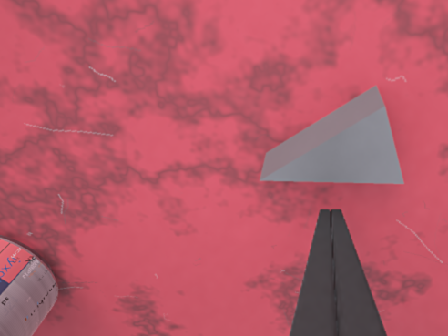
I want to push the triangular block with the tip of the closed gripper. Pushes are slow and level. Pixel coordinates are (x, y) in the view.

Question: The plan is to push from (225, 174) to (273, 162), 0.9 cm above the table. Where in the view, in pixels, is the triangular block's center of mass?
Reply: (346, 144)

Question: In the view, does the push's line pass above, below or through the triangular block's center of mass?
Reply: Through it

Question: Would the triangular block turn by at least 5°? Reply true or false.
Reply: false
